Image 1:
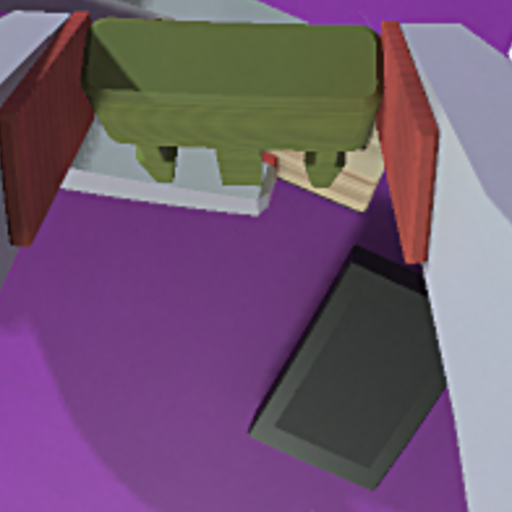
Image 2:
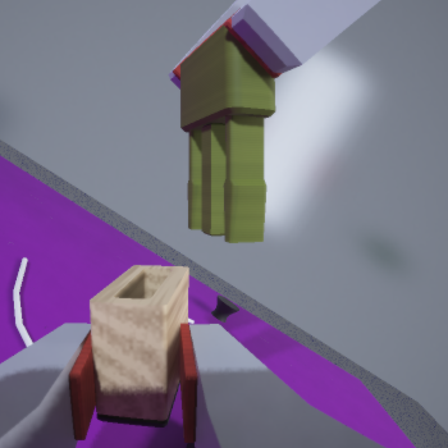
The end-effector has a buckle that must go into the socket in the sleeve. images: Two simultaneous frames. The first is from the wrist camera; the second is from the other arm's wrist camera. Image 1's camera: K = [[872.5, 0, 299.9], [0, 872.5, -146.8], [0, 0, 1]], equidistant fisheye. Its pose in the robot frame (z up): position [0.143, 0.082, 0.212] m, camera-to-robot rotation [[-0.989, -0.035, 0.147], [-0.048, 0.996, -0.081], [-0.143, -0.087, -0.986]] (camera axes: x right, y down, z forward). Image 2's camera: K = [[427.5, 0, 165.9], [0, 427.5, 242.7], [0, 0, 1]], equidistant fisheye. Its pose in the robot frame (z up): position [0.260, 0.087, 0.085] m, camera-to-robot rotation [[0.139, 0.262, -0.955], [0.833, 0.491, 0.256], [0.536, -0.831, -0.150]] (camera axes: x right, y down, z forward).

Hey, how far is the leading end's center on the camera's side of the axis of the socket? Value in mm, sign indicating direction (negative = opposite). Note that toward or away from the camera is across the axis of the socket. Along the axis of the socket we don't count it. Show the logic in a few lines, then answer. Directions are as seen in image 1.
Image 1: leading end at (243, 163), socket at (293, 99)
Image 2: leading end at (221, 234), socket at (146, 281)
Let g be the gap along the axis, d the offset away from image 1's camera, and s the offset to the right in image 1
s ≈ -8.5 mm
In image 1 it looks -11.0 mm out along the axis: 0.34 g + 0.94 d + 0.07 s = -11.0
In image 2 it looks 10.4 mm out along the axis: 0.97 g - 0.05 d + 0.22 s = 10.4
Solving: g = 11.9 mm, d = -15.4 mm
=> 15.4
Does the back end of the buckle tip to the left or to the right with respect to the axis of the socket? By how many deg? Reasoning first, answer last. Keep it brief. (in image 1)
Leading end at (243, 163)
30 mm back along its center line: (236, 100)
If it were straight, that would be at (236, 100)
The difference has a component of 0.0 px to the left
At about 7.86 px/mm, that's 0.0 / 7.86 = 0.0 mm
Its back end leans asin(0.0 / 30) = 0° that way
=> 0°
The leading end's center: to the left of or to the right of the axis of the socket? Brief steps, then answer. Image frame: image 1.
Leading end at (243, 163), socket at (293, 99)
Gap along the axis ≈ 11.8 mm
Pushed straight in, it lands at (245, 182)
Its miss has a component of 49.2 px to the left
Scale that way ≈ 5.75 px/mm
Offset = 49.2 / 5.75 = 8.6 mm
=> Left
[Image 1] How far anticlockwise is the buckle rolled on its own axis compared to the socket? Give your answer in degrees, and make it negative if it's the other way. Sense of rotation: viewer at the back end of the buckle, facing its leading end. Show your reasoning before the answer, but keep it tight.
Across its leading end, its midline runs from (156, 160) to (330, 165)
Matched to the socket, that would run from (165, 128) to (323, 198)
So it's rolled about 23° anticlockwise
=> 23
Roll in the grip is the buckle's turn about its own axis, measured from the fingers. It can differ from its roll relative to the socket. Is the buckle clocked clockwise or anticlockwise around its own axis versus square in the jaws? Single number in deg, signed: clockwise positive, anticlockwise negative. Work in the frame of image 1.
0
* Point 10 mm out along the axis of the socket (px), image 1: (295, 79)
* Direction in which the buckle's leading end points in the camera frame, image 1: [-0.03, 0.59, 0.81]
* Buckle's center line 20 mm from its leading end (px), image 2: (222, 145)
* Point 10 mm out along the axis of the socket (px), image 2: (146, 239)
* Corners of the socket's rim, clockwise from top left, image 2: (112, 297), (144, 268), (173, 269), (150, 299)
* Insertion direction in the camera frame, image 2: [0.00, 0.99, 0.14]
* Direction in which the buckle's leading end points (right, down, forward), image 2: [0.00, 0.99, 0.14]
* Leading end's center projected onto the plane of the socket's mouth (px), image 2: (220, 285)
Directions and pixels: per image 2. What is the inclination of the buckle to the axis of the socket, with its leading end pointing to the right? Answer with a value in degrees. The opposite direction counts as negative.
0
